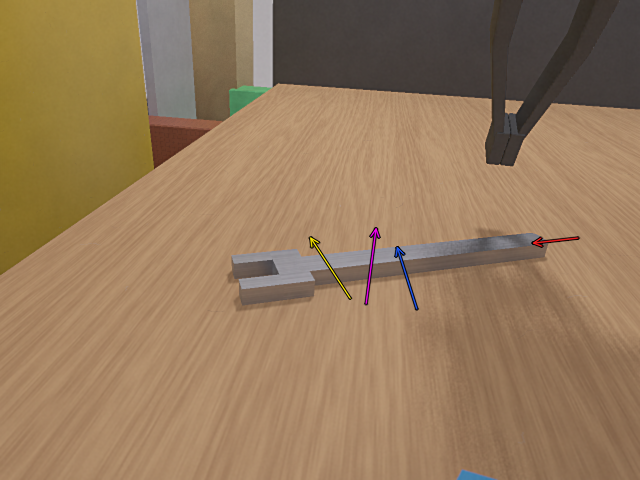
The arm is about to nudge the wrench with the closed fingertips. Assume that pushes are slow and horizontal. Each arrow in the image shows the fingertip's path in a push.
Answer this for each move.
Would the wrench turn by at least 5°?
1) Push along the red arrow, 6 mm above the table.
No
